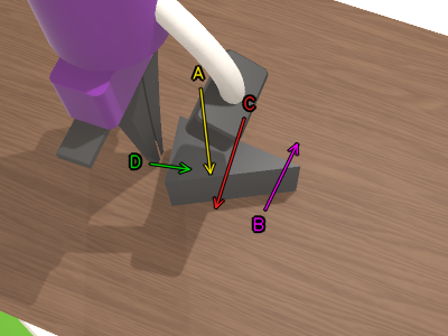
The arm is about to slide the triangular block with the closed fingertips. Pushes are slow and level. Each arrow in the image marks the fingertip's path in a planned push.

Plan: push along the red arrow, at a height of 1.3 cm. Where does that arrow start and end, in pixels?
From (244, 118) to (216, 207)

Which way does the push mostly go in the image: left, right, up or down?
down

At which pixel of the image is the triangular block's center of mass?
(216, 167)

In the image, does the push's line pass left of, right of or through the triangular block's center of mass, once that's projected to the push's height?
Right of it

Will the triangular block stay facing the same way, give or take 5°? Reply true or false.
false
